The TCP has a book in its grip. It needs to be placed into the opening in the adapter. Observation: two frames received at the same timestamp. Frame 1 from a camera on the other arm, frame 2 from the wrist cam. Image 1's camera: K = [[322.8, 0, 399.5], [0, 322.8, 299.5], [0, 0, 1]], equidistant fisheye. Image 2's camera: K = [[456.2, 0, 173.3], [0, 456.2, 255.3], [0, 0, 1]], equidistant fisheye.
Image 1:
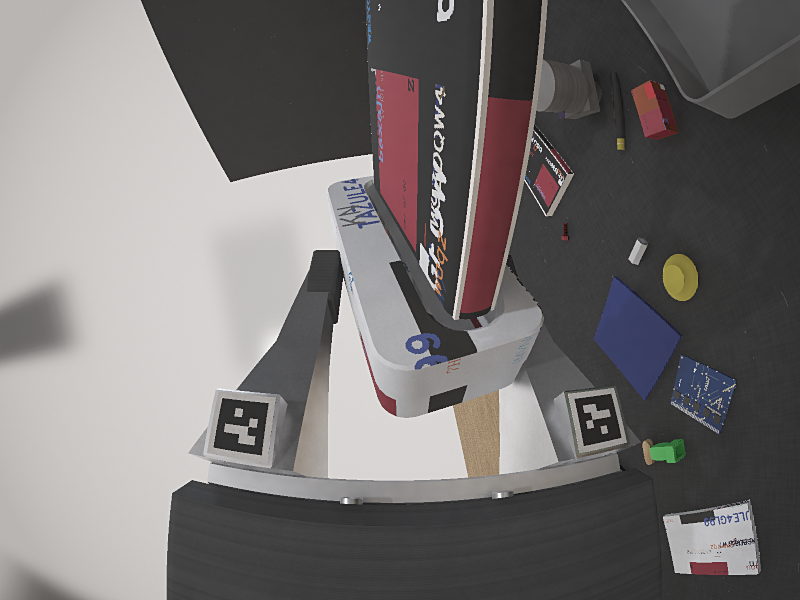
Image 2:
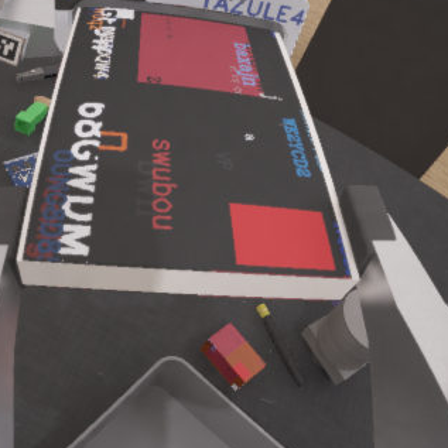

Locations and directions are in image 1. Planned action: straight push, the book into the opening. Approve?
Yes. It's lined up and straight, so guide it straight in.
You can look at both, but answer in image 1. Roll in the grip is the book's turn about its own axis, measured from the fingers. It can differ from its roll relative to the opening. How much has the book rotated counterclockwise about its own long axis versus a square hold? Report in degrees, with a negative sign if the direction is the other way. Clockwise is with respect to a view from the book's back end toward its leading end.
-7
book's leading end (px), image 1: (418, 228)
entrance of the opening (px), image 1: (417, 228)
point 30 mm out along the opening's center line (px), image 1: (419, 141)
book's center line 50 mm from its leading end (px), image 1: (421, 73)
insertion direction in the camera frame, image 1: [0.01, 0.71, 0.71]
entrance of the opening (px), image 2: (180, 27)
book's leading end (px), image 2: (178, 28)
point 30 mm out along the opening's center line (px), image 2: (183, 67)
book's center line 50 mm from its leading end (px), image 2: (183, 102)
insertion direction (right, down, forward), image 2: [-0.02, -0.84, 0.53]
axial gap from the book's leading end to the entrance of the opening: 0.3 mm
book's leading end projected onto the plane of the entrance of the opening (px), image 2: (178, 28)
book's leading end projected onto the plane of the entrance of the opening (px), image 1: (418, 229)
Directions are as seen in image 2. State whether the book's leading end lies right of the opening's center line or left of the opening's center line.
left
